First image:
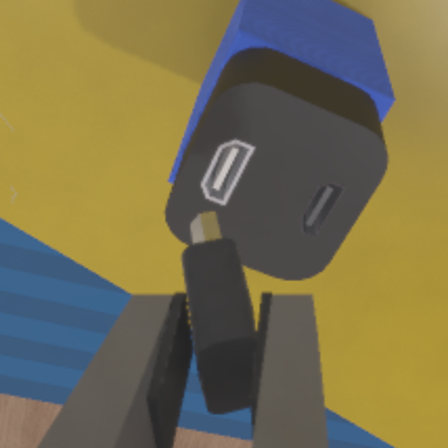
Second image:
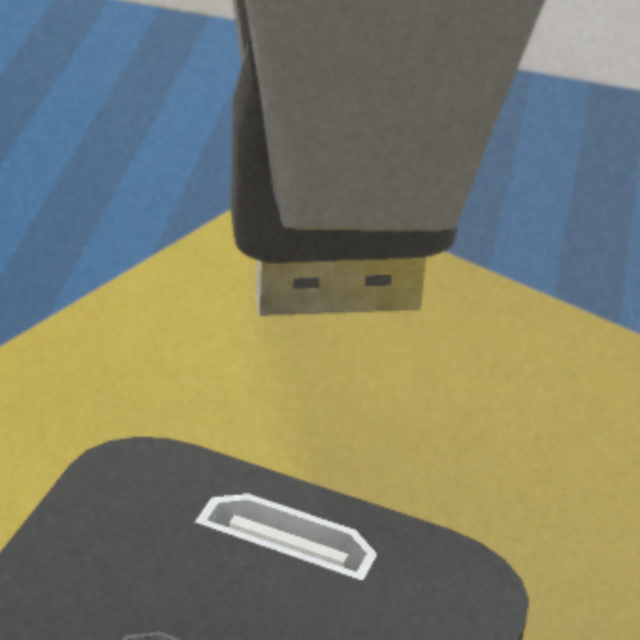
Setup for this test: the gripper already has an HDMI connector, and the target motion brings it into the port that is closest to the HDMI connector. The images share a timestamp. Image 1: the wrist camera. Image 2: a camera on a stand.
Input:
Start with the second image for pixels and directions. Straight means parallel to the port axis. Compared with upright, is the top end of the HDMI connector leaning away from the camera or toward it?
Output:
toward
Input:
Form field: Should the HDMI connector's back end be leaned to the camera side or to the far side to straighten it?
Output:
The back end should be leaned 16° to the far side.
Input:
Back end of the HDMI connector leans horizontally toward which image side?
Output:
Left
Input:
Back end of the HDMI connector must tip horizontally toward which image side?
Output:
Right
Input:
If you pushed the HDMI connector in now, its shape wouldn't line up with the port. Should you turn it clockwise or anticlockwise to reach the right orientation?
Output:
Turn it clockwise.
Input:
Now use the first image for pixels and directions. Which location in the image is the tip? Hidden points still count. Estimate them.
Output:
[205, 241]
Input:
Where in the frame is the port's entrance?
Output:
[224, 171]
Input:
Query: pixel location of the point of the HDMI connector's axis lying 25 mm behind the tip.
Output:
[228, 358]
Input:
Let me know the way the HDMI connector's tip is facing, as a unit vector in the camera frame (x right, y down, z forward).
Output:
[-0.28, -0.53, 0.80]
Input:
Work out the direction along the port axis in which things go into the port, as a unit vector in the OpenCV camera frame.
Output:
[-0.02, -0.45, 0.89]
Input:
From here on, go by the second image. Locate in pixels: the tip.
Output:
[336, 296]
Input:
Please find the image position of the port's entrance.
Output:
[289, 531]
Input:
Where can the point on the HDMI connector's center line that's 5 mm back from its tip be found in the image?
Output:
[339, 257]
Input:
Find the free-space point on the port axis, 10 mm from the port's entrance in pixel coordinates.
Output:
[302, 444]
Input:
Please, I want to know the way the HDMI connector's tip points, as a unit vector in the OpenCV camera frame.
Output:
[0.10, 0.74, 0.66]
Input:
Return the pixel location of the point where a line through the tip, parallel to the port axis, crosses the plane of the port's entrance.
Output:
[300, 528]
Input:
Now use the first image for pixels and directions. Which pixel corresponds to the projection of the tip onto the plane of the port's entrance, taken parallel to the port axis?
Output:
[221, 166]
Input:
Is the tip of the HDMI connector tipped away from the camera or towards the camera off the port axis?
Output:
towards
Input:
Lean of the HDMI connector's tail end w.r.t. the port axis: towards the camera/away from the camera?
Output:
away
